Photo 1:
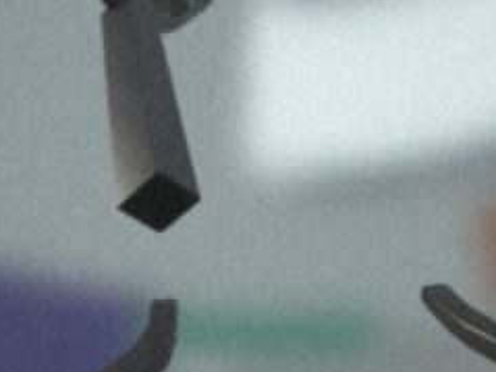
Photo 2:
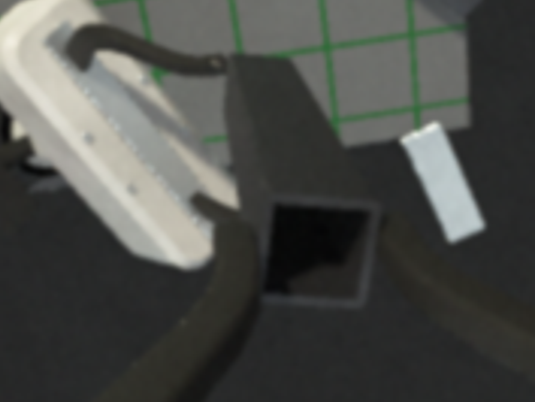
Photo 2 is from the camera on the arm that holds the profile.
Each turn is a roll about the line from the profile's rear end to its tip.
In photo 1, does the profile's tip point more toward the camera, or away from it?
Toward
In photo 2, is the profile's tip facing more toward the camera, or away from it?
Away
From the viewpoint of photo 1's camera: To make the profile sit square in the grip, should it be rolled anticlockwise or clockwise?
Clockwise
